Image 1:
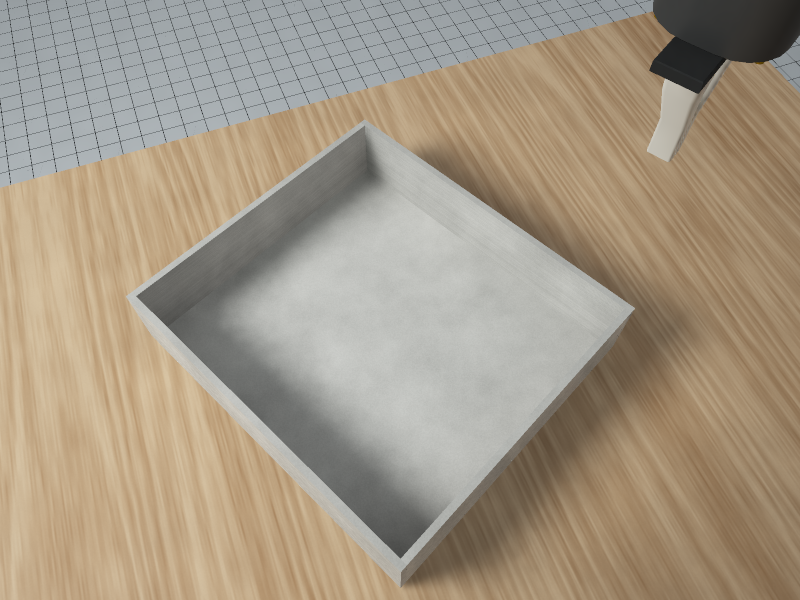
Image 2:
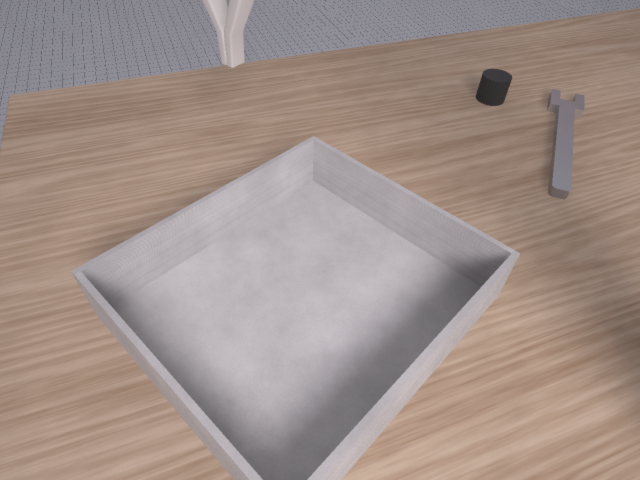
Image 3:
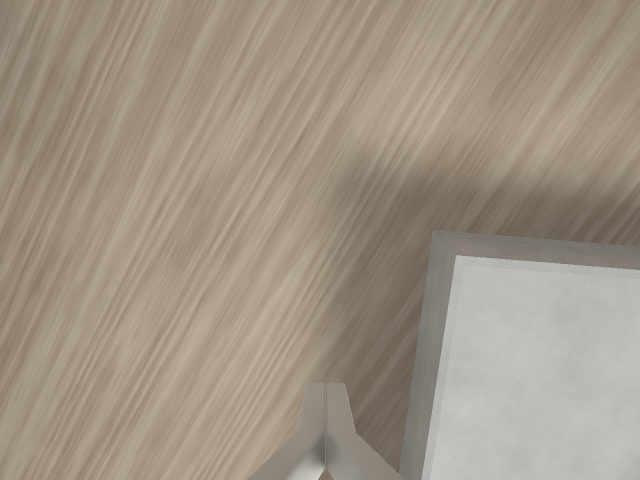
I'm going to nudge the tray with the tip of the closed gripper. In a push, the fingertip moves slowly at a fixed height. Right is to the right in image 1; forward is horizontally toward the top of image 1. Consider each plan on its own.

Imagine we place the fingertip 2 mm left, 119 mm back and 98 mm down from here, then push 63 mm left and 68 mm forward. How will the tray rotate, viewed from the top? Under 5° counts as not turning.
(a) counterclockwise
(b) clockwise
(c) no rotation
a

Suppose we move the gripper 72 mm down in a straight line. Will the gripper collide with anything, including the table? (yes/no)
no

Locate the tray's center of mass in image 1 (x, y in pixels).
[380, 330]

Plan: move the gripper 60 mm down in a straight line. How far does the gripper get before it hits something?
All the way

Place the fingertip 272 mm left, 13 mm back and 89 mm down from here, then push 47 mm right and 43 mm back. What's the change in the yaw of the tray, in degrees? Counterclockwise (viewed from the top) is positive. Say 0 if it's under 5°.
11

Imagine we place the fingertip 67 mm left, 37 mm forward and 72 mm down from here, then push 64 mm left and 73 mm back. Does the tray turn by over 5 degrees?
No.
